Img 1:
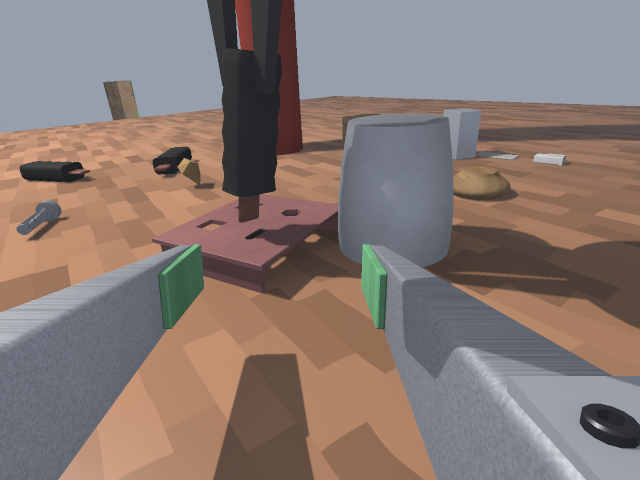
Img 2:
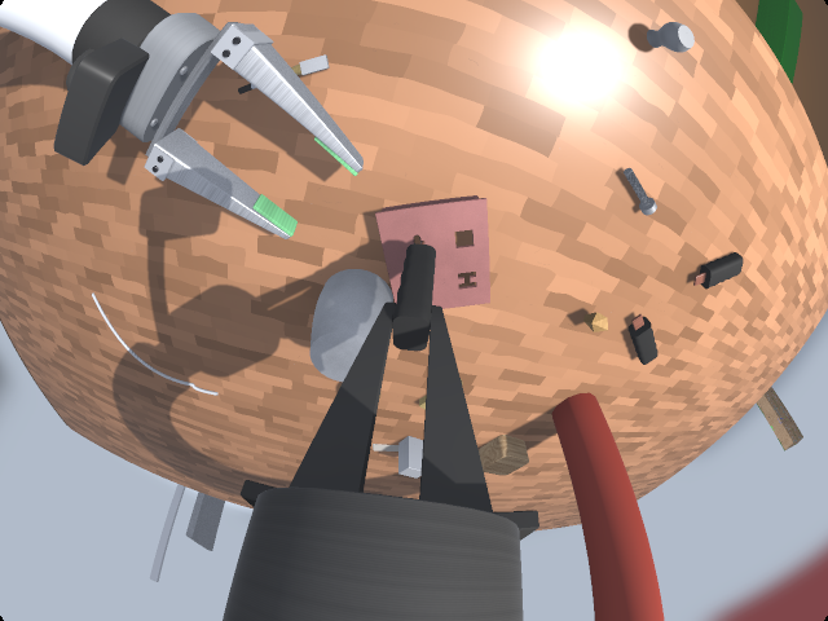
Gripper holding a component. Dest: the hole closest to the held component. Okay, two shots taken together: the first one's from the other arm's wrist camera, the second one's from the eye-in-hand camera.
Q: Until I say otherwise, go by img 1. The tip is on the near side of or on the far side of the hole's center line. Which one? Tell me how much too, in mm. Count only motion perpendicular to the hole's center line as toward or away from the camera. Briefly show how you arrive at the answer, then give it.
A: Img 1: tip at (248, 219), hole at (256, 233)
Img 2: tip at (422, 248), hole at (417, 245)
Let g be the gap along the axis, d the offset away from img 1's camera, and s the offset to the right in img 1
s ≈ -2.8 mm
In img 1 it looks 7.8 mm out along the axis: 0.92 g + 0.39 d = 7.8
In img 2 it looks 2.9 mm across the axis (right is positive): 0.73 d - 0.69 s = 2.9
Solving: g = 7.9 mm, d = 1.3 mm
So: far side, 1.3 mm

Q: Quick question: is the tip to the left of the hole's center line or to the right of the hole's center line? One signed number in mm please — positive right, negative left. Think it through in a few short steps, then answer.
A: Tip at (248, 219), hole at (256, 233)
Gap along the axis ≈ 7.9 mm
Pushed straight in, it lands at (250, 233)
Its miss has a component of 5.3 px left
Scale that way ≈ 1.88 px/mm
Offset = 5.3 / 1.88 = 2.8 mm
So: -2.8

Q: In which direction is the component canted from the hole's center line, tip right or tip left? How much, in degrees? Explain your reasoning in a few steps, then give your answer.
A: Tip at (248, 219)
50 mm back along its center line: (251, 122)
If it were straight, that would be at (235, 121)
The difference has a component of 15.8 px right
At about 2.13 px/mm, that's 15.8 / 2.13 = 7.4 mm
Its back end leans asin(7.4 / 50) = 9° that way, so its tip points left
So: left, 9 deg

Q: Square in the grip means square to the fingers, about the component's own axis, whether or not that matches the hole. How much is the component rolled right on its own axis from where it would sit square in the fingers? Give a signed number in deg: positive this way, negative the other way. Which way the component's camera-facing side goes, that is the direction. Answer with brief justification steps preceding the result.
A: Across its tip, its midline runs from (239, 222) to (257, 217)
Square in the fingers, that would run from (239, 222) to (257, 217)
So it's rolled about 0°
So: 0
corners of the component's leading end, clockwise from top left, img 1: (238, 221), (255, 216), (259, 218), (241, 223)
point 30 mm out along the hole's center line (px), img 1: (248, 179)
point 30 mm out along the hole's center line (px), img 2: (419, 265)
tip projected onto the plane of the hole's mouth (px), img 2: (422, 243)
